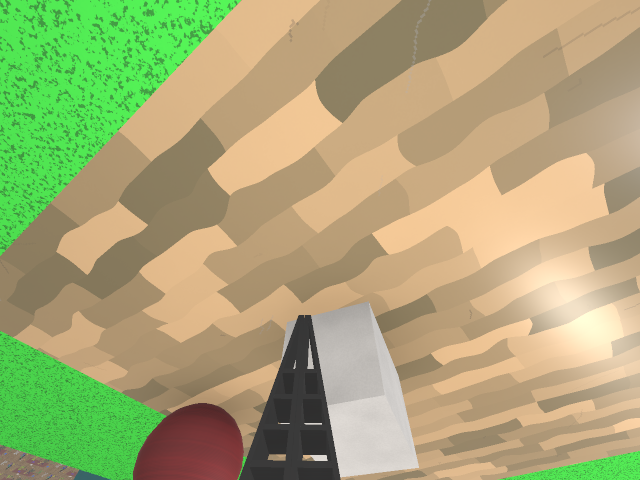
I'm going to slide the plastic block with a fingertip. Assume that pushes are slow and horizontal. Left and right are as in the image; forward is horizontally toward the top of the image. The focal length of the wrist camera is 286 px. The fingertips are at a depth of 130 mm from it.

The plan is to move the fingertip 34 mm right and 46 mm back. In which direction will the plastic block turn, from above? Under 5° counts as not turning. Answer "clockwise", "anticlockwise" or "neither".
clockwise

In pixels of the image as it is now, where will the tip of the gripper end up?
[370, 383]

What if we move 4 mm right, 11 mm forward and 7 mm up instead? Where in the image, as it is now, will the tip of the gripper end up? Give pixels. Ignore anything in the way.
[312, 319]
